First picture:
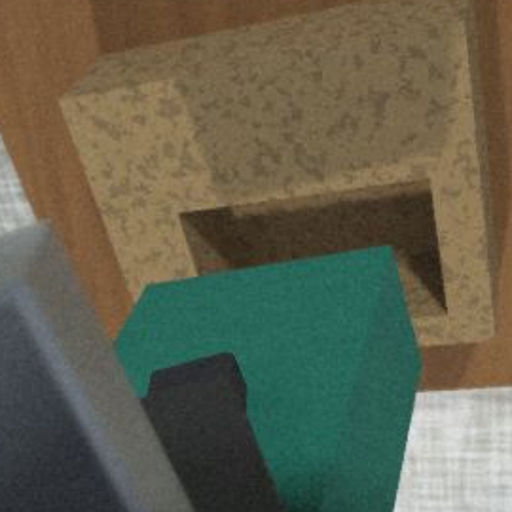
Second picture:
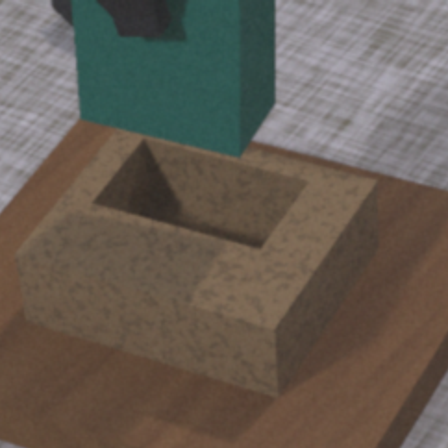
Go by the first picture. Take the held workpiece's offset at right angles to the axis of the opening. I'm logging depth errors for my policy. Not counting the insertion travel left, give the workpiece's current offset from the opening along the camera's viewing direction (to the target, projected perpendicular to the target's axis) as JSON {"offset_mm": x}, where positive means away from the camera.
{"offset_mm": -4.4}
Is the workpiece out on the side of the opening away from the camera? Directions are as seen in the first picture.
No
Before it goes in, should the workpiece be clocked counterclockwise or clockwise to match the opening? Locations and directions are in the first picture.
clockwise
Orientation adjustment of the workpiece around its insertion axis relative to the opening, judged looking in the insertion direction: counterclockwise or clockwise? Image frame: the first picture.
clockwise
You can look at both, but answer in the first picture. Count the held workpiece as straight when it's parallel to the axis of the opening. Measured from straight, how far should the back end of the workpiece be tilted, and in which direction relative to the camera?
3°, toward the camera
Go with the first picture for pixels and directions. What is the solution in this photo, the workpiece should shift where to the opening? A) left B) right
B
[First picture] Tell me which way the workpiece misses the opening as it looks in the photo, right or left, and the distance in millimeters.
Left, 1.4 millimeters
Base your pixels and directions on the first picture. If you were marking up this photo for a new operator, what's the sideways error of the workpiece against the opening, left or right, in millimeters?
Left, 1.4 mm
